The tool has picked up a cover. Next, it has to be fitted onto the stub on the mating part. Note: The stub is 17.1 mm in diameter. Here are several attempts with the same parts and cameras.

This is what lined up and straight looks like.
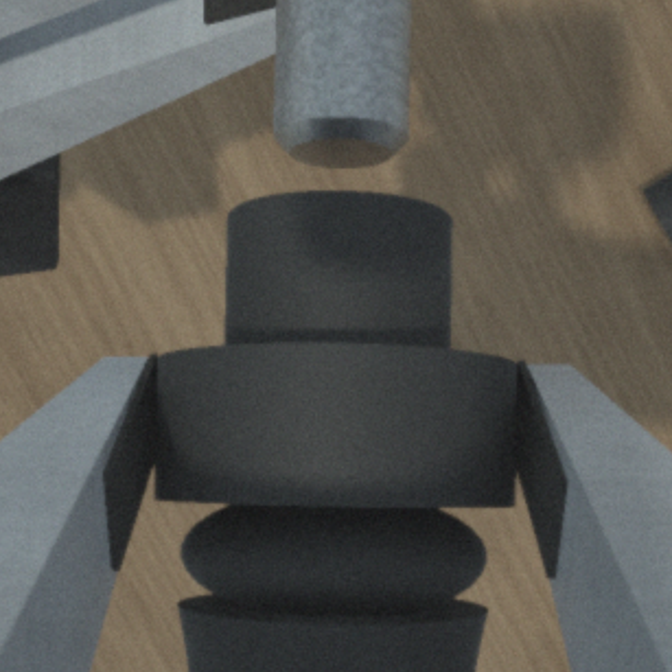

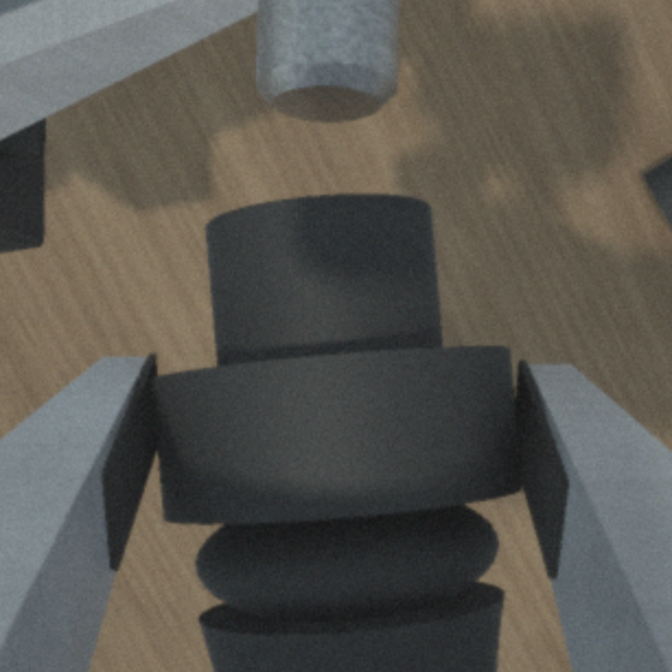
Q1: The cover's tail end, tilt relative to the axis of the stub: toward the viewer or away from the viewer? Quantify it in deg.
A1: Away, 3°
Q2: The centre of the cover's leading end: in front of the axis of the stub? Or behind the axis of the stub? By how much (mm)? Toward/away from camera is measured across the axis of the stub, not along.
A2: Behind, 5 mm
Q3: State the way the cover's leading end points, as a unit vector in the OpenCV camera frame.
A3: [-0.09, -1.00, -0.01]
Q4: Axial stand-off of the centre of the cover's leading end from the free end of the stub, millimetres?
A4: 13 mm

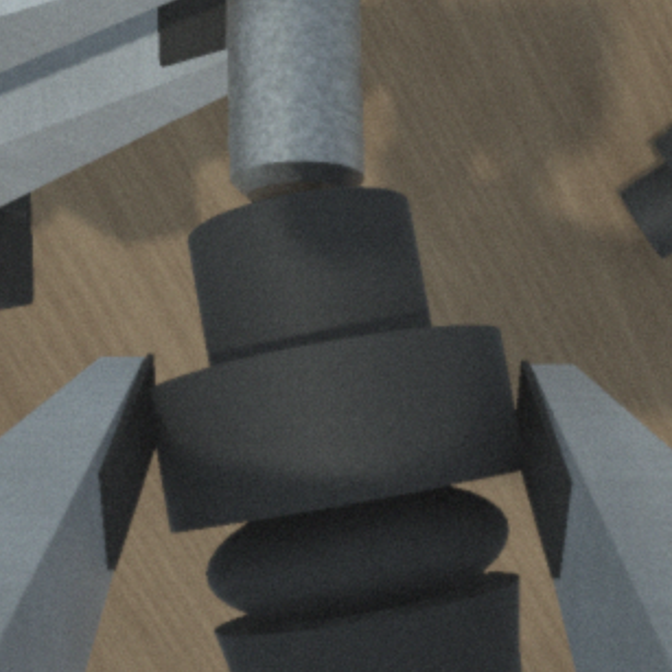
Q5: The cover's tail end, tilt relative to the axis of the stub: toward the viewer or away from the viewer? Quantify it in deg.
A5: 0°
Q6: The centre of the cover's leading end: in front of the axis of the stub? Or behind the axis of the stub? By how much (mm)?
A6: In front, 1 mm
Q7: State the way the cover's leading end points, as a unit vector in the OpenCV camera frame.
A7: [-0.18, -0.98, 0.05]
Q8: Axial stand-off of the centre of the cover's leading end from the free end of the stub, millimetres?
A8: 3 mm

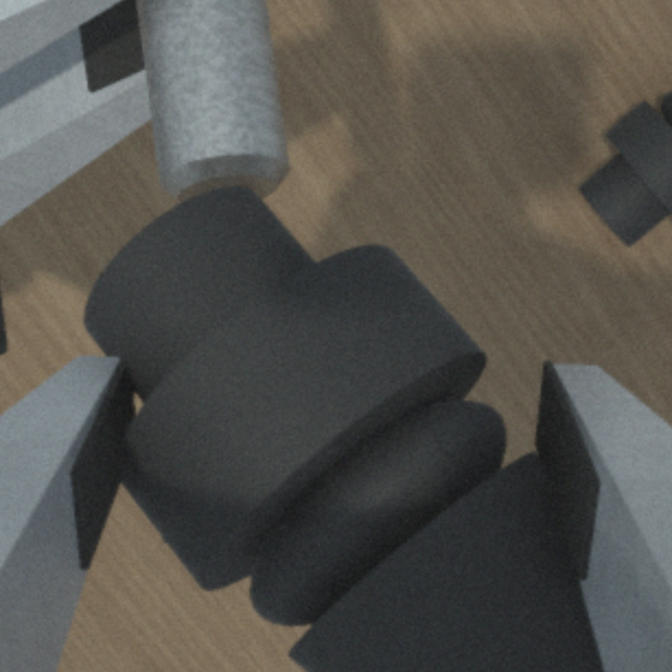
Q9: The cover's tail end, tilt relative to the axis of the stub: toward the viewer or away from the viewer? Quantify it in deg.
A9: Toward, 12°
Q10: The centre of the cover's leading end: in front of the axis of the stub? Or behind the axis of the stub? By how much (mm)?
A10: 0 mm
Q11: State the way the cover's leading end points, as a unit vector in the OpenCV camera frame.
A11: [-0.62, -0.75, 0.21]
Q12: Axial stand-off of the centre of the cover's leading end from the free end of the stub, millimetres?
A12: 9 mm

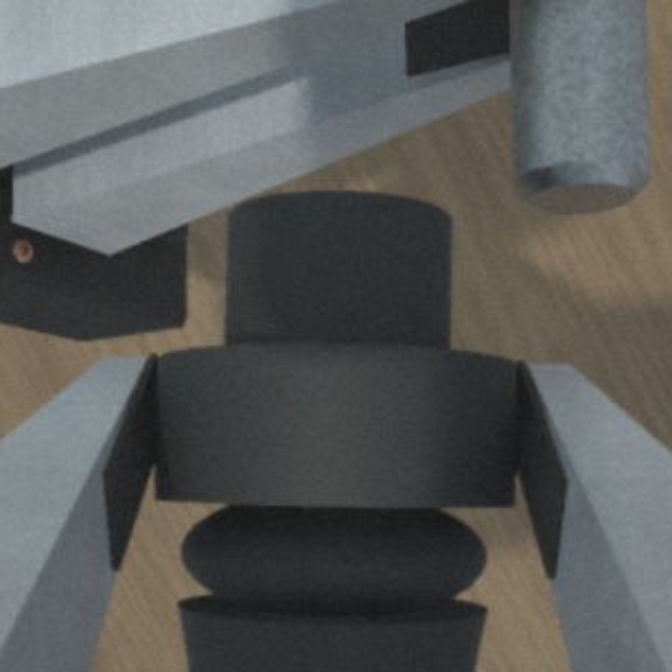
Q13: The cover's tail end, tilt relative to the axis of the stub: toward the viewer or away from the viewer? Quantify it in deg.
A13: Away, 3°
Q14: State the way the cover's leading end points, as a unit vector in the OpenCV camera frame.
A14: [0.02, -1.00, 0.05]
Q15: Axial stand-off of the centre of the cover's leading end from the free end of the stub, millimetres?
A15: 2 mm

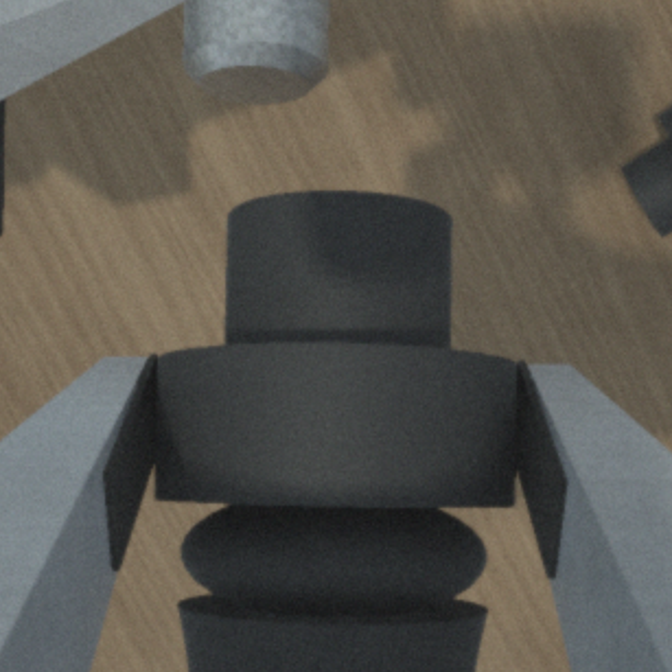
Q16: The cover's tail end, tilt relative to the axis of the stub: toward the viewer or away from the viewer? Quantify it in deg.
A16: 0°
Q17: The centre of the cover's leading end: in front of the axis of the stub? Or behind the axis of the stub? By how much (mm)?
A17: Behind, 9 mm
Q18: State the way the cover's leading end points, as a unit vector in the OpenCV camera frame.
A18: [0.02, -1.00, 0.05]
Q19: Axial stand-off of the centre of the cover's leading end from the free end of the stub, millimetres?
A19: 13 mm

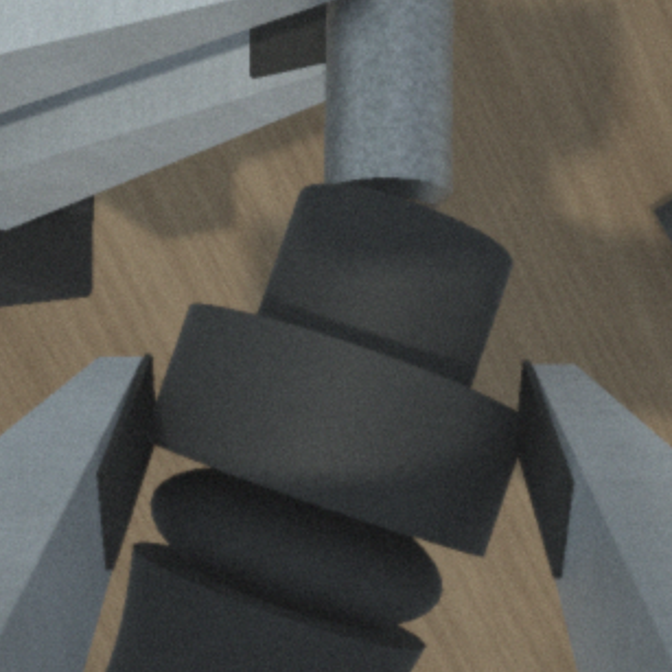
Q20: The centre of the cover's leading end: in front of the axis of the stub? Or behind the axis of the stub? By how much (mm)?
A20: In front, 8 mm
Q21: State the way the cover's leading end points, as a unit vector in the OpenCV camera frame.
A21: [0.33, -0.94, 0.03]
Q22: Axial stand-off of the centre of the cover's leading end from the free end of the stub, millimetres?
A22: 4 mm

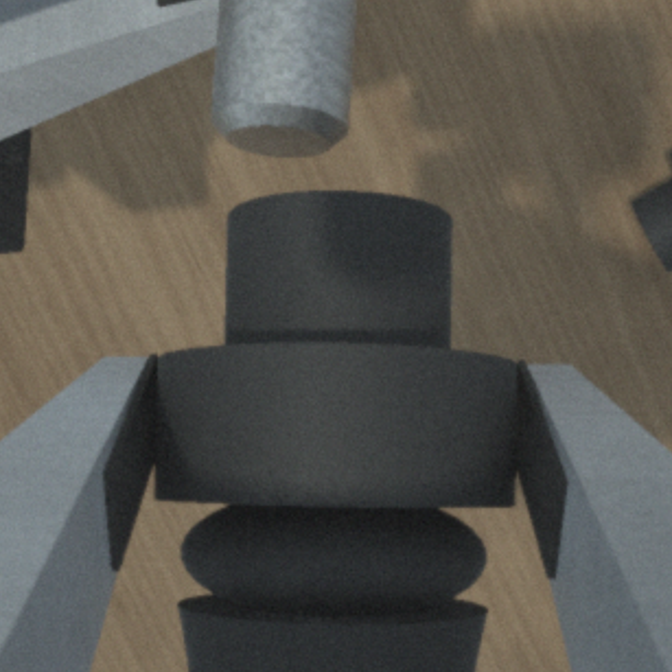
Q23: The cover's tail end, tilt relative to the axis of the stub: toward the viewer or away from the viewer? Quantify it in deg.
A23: 0°
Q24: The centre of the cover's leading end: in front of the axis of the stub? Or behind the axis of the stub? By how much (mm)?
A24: Behind, 2 mm
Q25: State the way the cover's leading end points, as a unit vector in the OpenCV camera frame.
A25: [0.02, -1.00, 0.05]
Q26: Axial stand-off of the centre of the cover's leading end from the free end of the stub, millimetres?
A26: 8 mm
